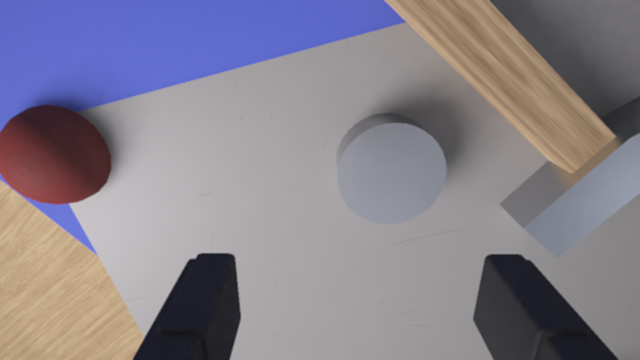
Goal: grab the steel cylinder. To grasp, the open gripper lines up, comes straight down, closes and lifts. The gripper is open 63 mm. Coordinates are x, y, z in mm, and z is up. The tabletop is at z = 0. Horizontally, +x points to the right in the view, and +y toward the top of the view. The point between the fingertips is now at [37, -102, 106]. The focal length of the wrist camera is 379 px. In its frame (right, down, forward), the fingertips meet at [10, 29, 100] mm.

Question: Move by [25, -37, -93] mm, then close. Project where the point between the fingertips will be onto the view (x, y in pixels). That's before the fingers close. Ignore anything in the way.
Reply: [387, 231]

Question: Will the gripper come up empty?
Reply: Yes

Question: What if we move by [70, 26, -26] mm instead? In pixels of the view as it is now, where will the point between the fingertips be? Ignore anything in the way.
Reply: [585, 162]

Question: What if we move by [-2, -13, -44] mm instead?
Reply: [342, 240]

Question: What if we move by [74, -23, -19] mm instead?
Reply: [574, 308]
